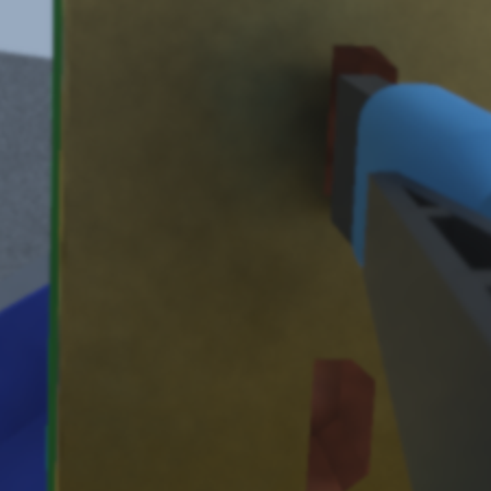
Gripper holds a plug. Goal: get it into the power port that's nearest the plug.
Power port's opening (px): (361, 121)
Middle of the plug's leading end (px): (364, 148)
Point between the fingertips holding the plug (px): (452, 223)
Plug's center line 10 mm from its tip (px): (390, 170)
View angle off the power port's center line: 24 degrees
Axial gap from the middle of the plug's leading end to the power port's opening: 1.7 mm
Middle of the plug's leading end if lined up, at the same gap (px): (365, 124)
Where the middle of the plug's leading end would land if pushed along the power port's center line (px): (360, 144)

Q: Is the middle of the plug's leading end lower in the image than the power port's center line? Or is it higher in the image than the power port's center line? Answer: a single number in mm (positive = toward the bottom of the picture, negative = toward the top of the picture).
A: 3.6

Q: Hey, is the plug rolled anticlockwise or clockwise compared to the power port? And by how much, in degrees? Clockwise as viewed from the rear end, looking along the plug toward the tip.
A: Anticlockwise, 1 degree

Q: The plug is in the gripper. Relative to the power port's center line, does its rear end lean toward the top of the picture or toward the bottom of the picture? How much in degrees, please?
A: 0 degrees

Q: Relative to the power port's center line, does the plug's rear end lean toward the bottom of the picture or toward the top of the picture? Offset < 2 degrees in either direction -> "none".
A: none
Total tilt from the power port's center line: 0 degrees
